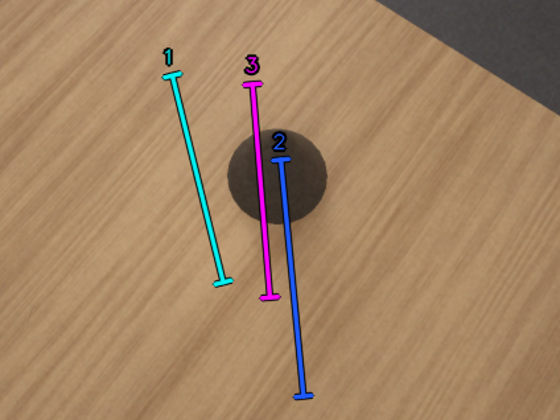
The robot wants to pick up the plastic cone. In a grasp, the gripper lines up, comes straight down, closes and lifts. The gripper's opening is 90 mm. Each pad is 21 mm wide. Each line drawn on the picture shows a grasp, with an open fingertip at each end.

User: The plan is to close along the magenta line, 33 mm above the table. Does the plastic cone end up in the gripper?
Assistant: Yes
